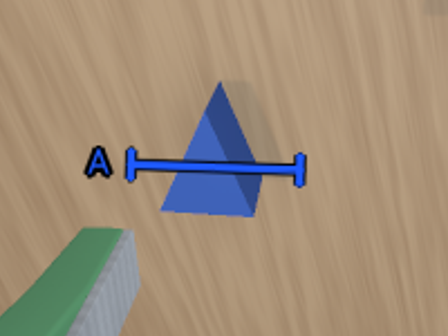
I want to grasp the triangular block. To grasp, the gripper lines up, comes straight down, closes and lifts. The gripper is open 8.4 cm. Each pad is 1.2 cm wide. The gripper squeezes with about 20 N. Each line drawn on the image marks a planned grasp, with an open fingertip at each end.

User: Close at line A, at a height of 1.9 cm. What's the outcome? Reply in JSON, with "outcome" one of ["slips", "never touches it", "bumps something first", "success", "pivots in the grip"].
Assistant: {"outcome": "success"}
